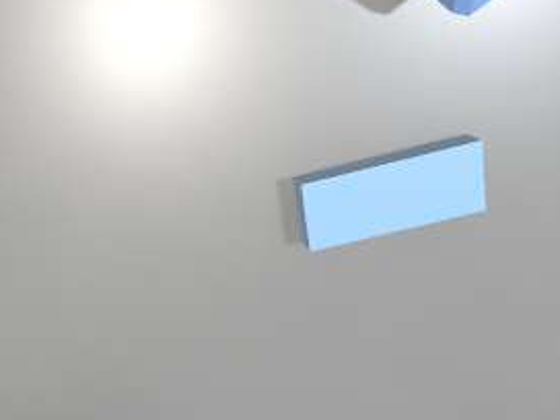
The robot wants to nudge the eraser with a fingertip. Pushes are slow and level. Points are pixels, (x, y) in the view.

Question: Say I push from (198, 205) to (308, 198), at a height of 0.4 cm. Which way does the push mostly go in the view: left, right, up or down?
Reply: right

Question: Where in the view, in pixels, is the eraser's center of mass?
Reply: (387, 193)

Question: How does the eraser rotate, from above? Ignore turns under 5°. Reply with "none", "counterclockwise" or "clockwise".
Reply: none
